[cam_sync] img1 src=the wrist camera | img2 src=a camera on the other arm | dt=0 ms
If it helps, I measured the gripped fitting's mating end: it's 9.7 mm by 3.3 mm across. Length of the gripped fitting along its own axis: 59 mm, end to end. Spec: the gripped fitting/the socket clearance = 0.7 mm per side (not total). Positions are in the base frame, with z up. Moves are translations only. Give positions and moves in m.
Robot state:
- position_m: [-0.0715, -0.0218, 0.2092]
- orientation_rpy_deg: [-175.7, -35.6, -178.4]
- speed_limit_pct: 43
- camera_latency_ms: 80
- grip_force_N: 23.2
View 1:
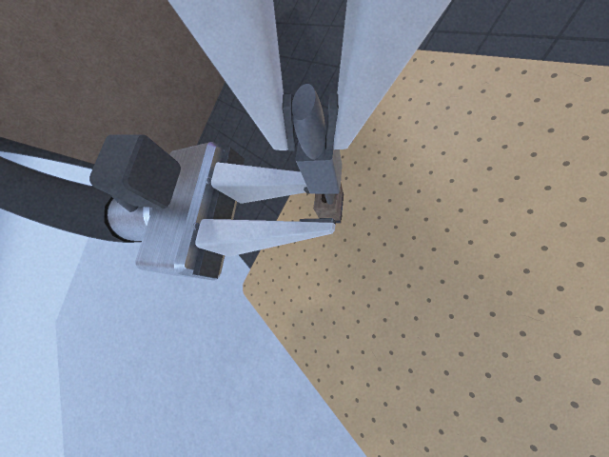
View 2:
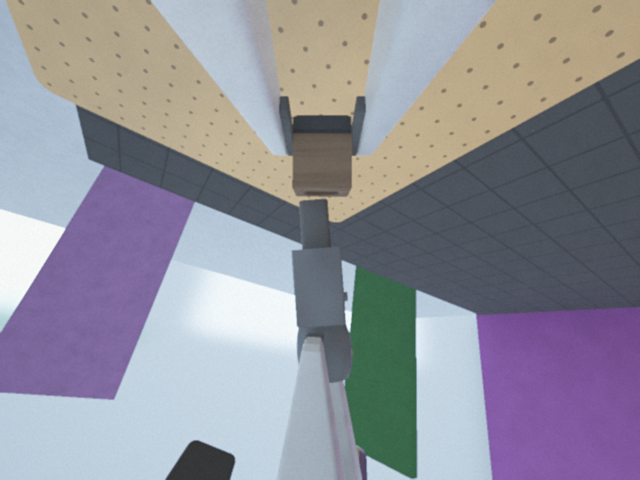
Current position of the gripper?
[-0.0715, -0.0218, 0.2092]

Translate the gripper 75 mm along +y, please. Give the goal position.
[-0.0715, 0.0532, 0.2092]

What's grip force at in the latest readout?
23.2 N
